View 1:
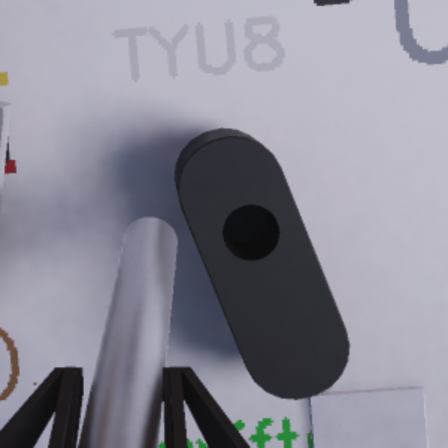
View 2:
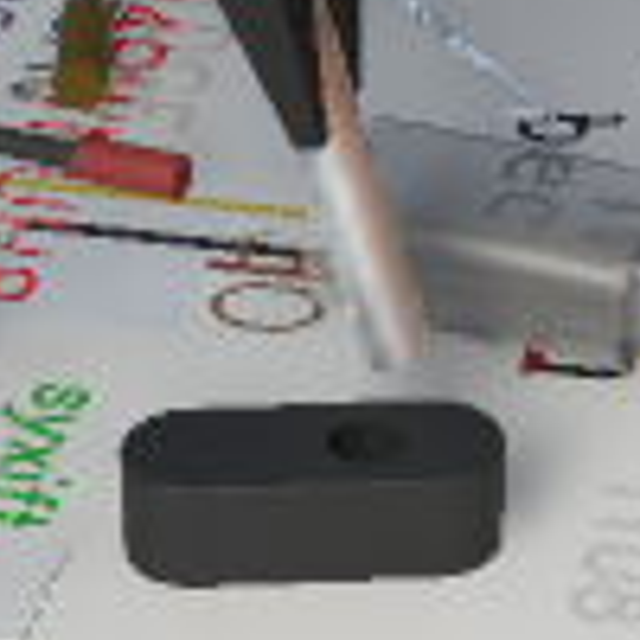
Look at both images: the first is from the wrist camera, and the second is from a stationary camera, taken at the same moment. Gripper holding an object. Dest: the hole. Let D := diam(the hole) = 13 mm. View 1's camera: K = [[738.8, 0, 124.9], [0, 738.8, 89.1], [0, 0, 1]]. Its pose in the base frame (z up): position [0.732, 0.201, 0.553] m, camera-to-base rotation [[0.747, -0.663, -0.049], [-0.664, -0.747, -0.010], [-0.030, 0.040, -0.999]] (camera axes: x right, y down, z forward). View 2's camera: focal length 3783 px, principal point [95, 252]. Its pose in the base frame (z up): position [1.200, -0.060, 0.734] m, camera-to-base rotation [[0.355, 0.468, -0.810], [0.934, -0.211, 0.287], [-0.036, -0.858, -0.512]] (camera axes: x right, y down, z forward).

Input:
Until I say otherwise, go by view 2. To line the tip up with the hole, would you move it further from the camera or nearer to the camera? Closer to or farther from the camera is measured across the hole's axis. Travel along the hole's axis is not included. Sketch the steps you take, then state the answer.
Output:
View 2: tip at [399, 354], hole at [366, 441]
View 1: tip at [150, 240], hole at [251, 232]
Let g be the gap along the axis, d the offset away from view 2's camera, and s the offset to the right in view 2
s ≈ 5.6 mm
In view 2 it looks 14.9 mm out along the axis: 0.83 g + 0.56 d = 14.9
In view 1 it looks -20.4 mm across the axis (right is positive): -0.97 d + 0.24 s = -20.4
Solving: g = 2.8 mm, d = 22.4 mm
=> nearer

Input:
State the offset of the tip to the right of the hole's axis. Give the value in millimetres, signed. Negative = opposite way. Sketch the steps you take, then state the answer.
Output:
Tip at [399, 354], hole at [366, 441]
Gap along the axis ≈ 3.0 mm
Pushed straight in, it lands at [399, 369]
Its miss has a component of 33.4 px to the right
Scale that way ≈ 5.97 px/mm
Offset = 33.4 / 5.97 = 5.6 mm
=> 5.6

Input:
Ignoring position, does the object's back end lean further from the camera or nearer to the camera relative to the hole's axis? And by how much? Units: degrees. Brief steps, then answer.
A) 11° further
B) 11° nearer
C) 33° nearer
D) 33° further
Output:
If it were straight, the object would be seen about 58° from end-on
It's seen about 69° from end-on
Its back end leans 69 - 58 = 11° further from the camera, so its tip points nearer to the camera
=> A
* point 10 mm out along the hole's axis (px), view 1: [257, 243]
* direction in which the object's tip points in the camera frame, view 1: [0.12, -0.37, 0.92]
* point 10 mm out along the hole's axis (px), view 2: [366, 391]
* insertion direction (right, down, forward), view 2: [0.04, 0.86, 0.51]
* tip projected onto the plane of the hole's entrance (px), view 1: [150, 237]
